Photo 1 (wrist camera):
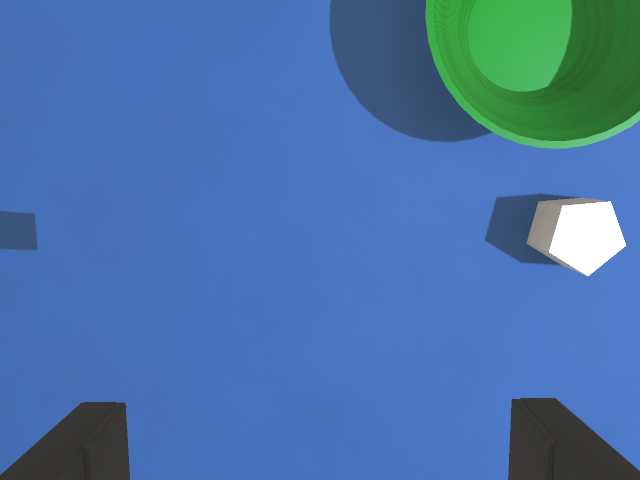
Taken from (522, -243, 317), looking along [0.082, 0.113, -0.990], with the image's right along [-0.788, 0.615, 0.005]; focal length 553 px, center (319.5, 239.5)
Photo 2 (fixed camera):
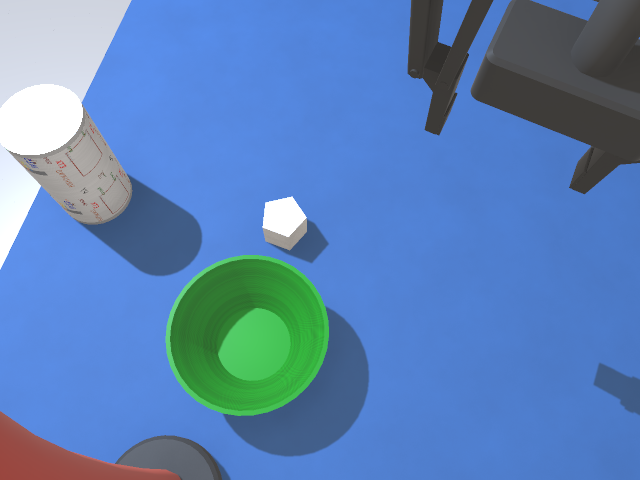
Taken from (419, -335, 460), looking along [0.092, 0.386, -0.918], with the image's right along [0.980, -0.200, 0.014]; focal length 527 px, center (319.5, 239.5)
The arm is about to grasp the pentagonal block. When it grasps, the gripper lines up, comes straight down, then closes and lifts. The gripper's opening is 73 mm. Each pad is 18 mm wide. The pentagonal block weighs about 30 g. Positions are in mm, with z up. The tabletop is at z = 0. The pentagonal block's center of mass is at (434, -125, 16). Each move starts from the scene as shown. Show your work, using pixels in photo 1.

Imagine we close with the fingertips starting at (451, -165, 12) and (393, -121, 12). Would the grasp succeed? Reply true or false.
Open fingertips: (504, 193) and (636, 192)
Their height above the table: 12 mm
Way in: clear.
The fingers overlap it by 19 mm from their tips.
Width at the pads: 27 mm
Once gripped, the pads press on it about 20° from head-on.
Weight: about 30 g
Center of mass: (573, 232), 16 mm horizontally from the middle of where it's gripped
The pads can hold that.
Answer: true

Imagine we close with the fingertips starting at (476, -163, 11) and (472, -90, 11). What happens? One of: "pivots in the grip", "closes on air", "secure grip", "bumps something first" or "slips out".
Open fingertips: (469, 224) and (549, 320)
Their height above the table: 11 mm
Way in: clear.
Between the pads: nothing. They close 11 mm to the side of it.
Answer: closes on air

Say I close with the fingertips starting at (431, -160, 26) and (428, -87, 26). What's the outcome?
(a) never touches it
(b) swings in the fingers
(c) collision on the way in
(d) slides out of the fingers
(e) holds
Open fingertips: (549, 180) and (631, 283)
Their height above the table: 26 mm
Way in: a finger hits the bowl at (568, 146).
Answer: c

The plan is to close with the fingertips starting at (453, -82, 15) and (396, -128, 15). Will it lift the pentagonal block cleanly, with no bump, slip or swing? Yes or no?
Open fingertips: (587, 312) and (627, 186)
Their height above the table: 15 mm
Way in: clear.
The fingers overlap it by 16 mm from their tips.
They only catch its edge, so the first finger pushes it aside.
Answer: No

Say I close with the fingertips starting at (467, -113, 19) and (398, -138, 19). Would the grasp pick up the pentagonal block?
Open fingertips: (539, 286) and (618, 173)
Their height above the table: 19 mm
Way in: clear.
The fingers overlap it by 13 mm from their tips.
Width at the pads: 38 mm
Once gripped, the pads press on it head-on.
Weight: about 30 g
Center of mass: (573, 232), 1 mm horizontally from the middle of where it's gripped
The pads can hold that.
Answer: Yes.

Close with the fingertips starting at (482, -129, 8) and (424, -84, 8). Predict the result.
Open fingertips: (495, 277) and (623, 276)
Their height above the table: 8 mm
Way in: clear.
The fingers overlap it by 23 mm from their tips.
They only catch its edge, so the first finger pushes it aside.
Answer: A finger catches its edge, and pushes it aside.
